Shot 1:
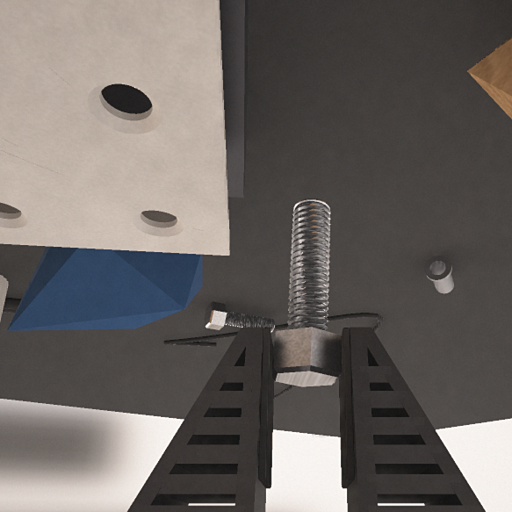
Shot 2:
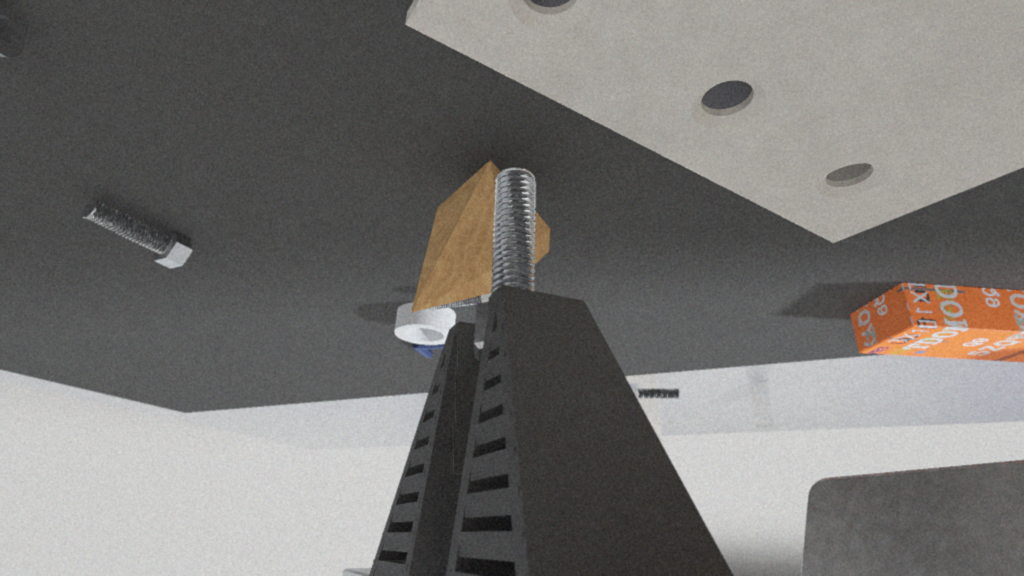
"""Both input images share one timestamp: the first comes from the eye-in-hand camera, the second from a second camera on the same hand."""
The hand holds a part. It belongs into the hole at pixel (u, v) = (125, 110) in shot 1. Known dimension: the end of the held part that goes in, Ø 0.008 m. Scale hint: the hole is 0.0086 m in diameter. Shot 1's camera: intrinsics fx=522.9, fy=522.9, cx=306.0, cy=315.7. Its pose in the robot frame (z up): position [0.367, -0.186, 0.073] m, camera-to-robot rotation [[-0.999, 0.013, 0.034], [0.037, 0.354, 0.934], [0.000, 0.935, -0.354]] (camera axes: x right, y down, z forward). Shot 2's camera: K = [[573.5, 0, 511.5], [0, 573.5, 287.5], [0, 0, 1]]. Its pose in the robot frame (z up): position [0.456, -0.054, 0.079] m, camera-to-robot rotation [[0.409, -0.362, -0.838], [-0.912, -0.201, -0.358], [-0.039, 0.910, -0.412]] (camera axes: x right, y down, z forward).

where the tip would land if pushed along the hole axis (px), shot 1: [312, 192]
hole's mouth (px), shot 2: [728, 105]
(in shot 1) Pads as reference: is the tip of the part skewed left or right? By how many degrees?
2° right
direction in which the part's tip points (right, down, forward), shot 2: [0.02, -0.90, 0.44]
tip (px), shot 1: [312, 208]
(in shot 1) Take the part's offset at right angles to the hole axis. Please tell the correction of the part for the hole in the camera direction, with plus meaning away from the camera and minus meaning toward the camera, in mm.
-18.4 mm
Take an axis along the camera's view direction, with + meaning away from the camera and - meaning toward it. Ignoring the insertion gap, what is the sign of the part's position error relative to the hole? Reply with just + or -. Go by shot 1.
+
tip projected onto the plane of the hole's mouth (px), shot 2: [516, 162]
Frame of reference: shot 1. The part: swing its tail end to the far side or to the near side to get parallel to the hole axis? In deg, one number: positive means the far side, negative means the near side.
0
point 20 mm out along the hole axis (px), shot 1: [109, 212]
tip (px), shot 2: [515, 178]
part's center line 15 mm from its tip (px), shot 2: [514, 244]
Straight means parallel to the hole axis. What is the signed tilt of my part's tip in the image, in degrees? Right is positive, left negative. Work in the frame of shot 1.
2°
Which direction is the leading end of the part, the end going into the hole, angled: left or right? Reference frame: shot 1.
right
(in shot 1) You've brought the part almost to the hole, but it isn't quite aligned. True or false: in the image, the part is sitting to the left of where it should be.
False
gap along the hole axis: 3.8 mm
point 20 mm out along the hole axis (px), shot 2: [743, 205]
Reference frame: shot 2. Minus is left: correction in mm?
38.7 mm
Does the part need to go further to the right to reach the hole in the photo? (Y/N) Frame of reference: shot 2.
Y
